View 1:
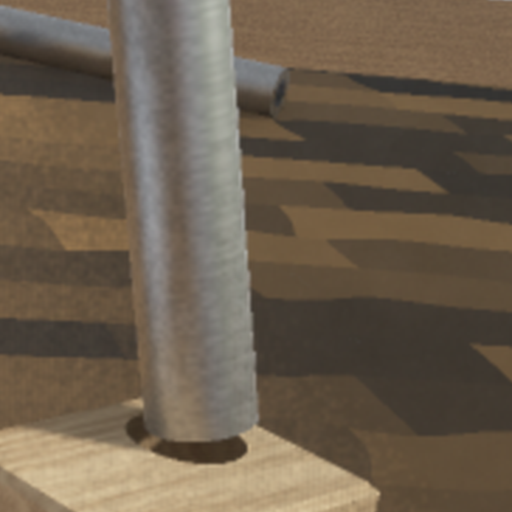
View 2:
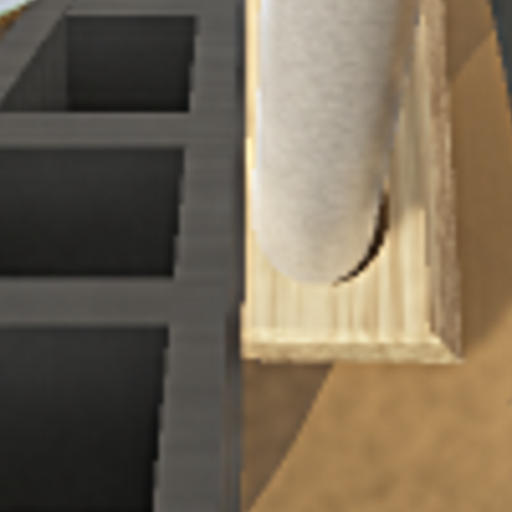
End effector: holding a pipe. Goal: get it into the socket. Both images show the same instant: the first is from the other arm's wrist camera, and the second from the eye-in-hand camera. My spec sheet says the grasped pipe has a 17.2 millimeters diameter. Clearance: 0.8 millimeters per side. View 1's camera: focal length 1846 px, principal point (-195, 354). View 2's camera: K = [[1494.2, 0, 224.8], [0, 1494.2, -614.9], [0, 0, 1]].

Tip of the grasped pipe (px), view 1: (201, 421)
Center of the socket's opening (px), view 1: (186, 437)
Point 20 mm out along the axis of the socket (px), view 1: (210, 317)
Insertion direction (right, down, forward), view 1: [-0.10, 0.92, 0.38]
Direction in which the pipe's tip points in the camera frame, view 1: [0.14, 0.95, 0.30]
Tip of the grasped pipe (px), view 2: (314, 216)
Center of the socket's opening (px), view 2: (324, 208)
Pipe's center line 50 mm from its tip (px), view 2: (330, 81)
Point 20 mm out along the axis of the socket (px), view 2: (300, 184)
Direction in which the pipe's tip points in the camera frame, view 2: [0.00, 0.71, 0.70]
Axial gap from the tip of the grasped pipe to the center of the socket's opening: 2.9 mm
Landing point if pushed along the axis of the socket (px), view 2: (317, 219)
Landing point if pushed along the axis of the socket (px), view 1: (197, 438)
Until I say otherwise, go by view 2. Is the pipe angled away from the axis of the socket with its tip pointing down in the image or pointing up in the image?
Down
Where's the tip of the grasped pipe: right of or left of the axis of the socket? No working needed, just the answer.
Left
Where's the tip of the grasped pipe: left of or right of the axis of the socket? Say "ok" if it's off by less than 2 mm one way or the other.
ok
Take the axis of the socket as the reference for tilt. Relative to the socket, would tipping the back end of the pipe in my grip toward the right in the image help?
No
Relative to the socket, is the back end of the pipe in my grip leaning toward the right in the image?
Yes
